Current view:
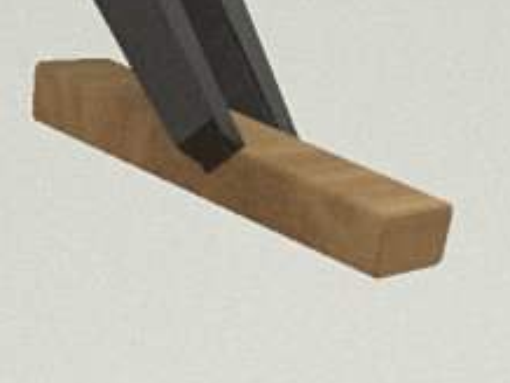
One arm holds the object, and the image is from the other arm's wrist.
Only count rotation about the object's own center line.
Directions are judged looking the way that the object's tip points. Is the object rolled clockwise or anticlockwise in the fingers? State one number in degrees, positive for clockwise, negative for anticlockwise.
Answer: 29

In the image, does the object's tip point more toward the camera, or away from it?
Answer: Toward
